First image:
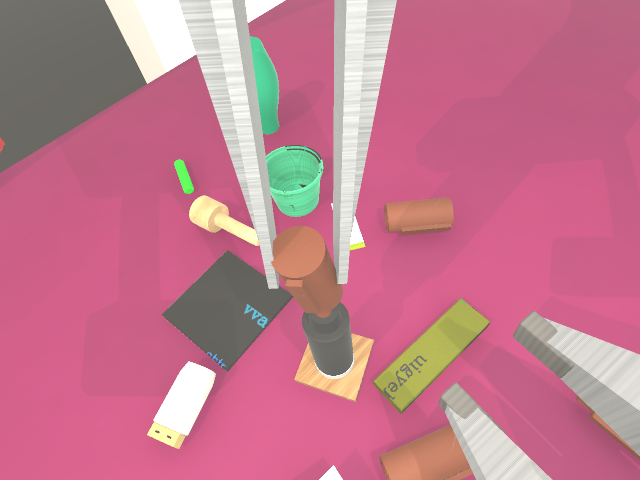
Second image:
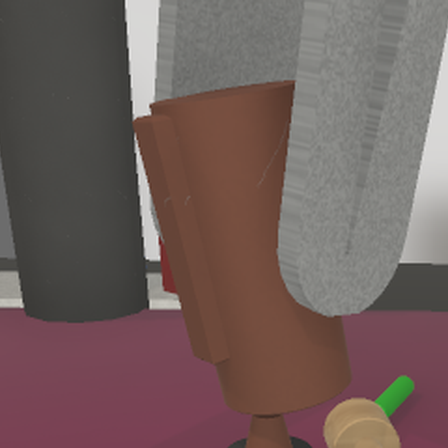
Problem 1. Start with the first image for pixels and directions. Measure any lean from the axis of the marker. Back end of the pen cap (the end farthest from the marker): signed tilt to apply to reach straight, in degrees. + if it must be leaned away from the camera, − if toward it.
7°
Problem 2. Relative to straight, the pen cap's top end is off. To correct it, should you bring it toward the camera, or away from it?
away
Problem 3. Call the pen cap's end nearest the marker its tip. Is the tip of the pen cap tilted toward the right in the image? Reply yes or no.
yes
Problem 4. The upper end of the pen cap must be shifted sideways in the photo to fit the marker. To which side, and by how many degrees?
Right, 7°
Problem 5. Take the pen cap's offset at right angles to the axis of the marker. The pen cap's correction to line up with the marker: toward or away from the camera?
Toward
